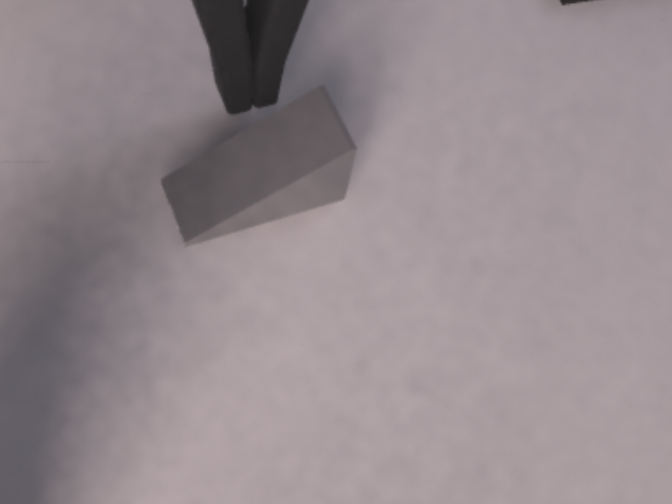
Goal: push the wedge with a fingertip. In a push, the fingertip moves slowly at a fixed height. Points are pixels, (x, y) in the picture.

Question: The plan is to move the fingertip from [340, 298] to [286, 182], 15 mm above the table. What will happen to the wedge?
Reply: It slides along with almost no turn.
